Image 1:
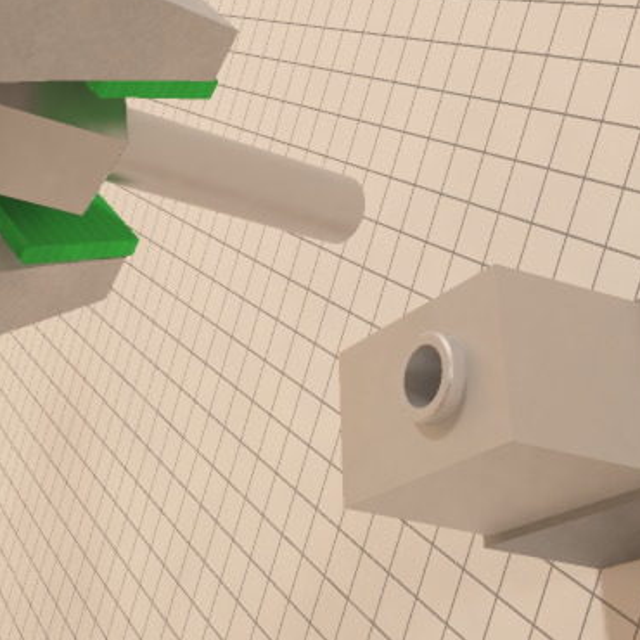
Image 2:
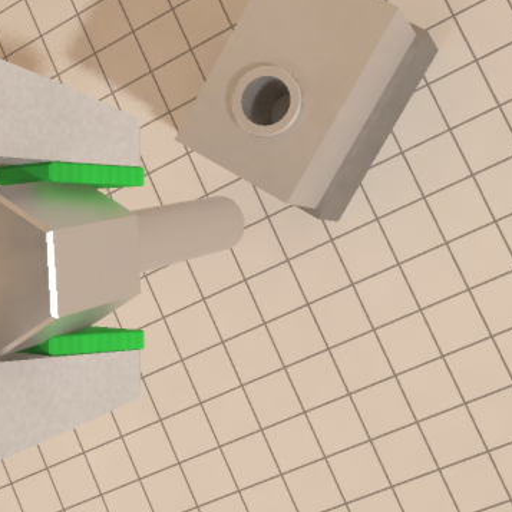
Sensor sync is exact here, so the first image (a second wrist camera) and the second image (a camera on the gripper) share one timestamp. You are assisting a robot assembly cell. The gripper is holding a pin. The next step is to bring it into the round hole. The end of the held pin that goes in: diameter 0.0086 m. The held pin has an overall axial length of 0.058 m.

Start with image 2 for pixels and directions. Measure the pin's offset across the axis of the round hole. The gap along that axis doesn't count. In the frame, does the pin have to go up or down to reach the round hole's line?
It has to go up in the frame.
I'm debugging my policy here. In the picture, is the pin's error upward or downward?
Downward
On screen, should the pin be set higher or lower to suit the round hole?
higher
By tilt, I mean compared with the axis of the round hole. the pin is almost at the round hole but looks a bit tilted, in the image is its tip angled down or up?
its tip is angled up.
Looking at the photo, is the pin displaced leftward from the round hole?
Yes
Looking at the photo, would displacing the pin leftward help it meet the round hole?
No
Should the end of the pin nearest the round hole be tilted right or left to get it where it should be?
left
